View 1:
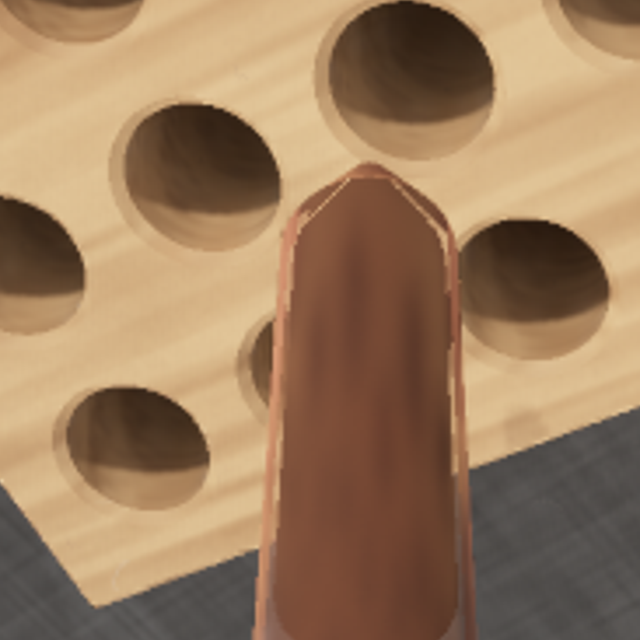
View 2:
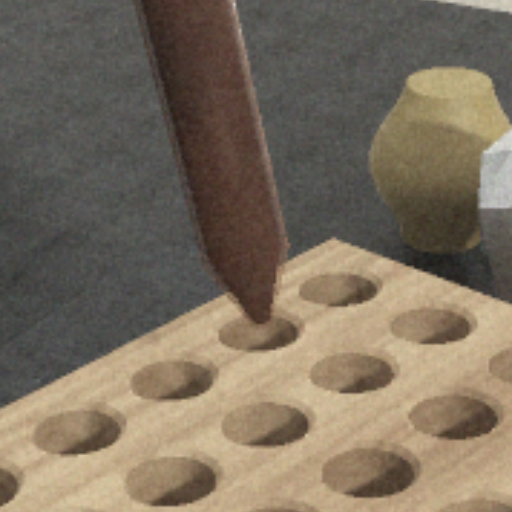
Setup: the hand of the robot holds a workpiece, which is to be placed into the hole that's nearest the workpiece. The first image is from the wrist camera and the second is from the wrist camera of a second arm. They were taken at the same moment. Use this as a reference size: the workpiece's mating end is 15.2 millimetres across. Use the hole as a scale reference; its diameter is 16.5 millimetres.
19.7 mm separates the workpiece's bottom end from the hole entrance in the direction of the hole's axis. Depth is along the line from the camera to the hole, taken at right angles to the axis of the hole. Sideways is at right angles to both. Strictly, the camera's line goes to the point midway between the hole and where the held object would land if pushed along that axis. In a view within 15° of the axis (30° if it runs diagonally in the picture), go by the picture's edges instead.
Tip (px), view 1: (369, 180)
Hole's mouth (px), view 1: (409, 87)
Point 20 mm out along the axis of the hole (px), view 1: (369, 181)
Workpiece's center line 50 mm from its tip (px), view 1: (366, 509)
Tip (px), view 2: (262, 323)
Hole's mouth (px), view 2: (264, 419)
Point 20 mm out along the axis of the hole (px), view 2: (262, 321)
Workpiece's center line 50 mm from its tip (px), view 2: (195, 47)
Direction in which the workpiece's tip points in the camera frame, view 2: [0.21, 0.73, 0.65]
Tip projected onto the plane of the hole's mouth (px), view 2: (264, 419)
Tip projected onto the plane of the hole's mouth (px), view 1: (409, 88)
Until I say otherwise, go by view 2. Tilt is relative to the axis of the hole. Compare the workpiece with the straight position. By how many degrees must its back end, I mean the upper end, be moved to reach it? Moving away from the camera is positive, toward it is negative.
+2°
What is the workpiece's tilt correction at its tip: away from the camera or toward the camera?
The tip needs 2° toward the camera.
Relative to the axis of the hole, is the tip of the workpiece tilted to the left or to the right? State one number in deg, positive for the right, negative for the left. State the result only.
11
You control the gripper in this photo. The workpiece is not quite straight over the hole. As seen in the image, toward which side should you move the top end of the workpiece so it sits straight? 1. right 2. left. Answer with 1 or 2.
1
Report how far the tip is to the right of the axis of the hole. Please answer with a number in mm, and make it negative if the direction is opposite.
0
